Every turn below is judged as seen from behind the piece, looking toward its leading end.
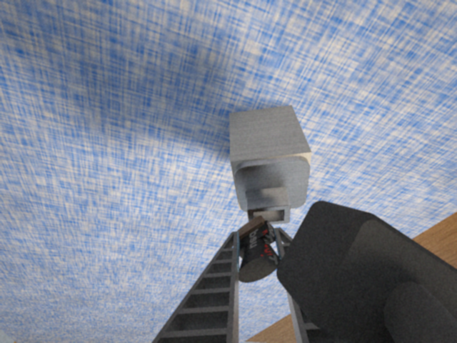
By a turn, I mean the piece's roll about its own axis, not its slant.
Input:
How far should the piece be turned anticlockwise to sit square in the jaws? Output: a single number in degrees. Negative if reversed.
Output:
-32
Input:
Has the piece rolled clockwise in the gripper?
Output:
no
